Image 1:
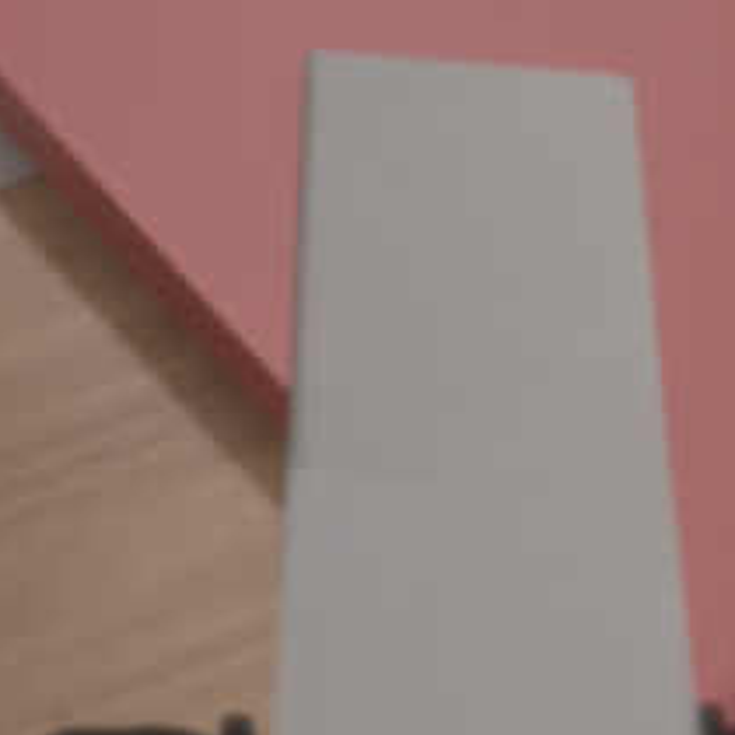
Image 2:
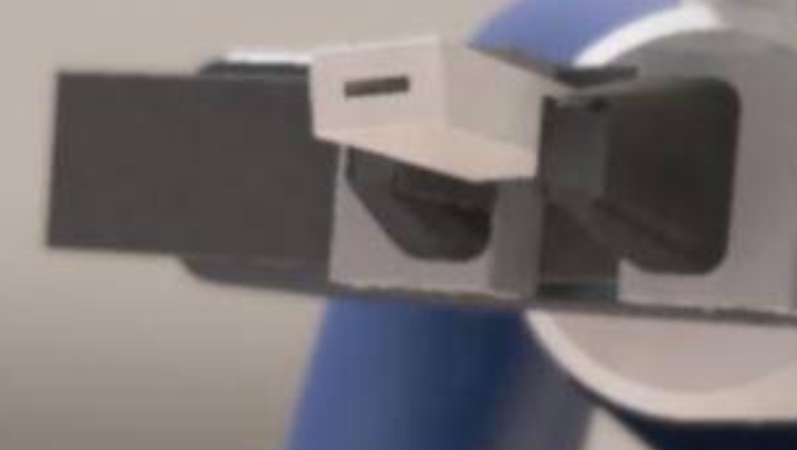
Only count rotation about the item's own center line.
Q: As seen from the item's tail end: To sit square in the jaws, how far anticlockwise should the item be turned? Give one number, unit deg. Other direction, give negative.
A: 7

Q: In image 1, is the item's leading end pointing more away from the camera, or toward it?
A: Away

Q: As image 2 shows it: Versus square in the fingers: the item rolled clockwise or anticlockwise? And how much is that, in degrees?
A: Anticlockwise, 7°
